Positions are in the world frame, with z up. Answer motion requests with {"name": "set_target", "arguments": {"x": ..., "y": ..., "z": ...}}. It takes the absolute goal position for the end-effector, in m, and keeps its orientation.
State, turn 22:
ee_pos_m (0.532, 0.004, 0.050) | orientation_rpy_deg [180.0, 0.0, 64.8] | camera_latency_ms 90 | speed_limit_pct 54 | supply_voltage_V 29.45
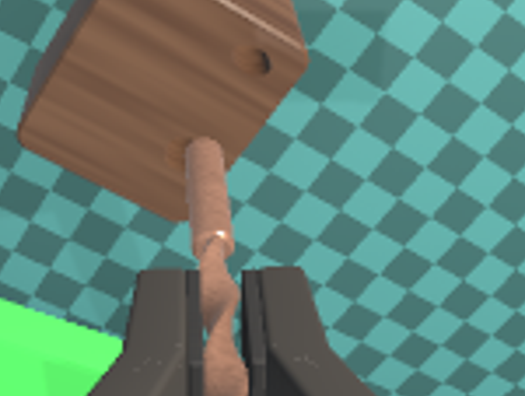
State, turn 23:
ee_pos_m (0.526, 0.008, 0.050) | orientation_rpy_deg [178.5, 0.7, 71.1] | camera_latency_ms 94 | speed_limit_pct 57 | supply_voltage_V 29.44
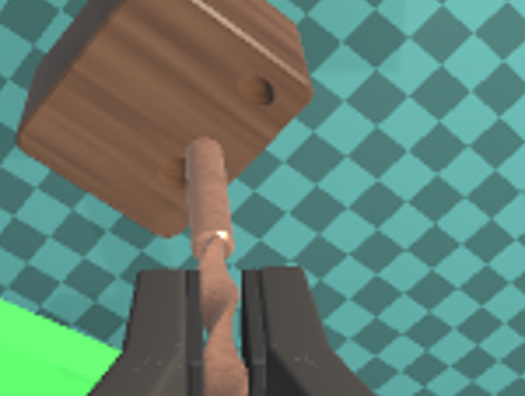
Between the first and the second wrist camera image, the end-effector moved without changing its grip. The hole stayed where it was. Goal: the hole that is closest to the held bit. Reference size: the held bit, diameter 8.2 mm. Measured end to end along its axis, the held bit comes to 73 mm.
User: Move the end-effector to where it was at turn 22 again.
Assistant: {"name": "set_target", "arguments": {"x": 0.532, "y": 0.004, "z": 0.050}}
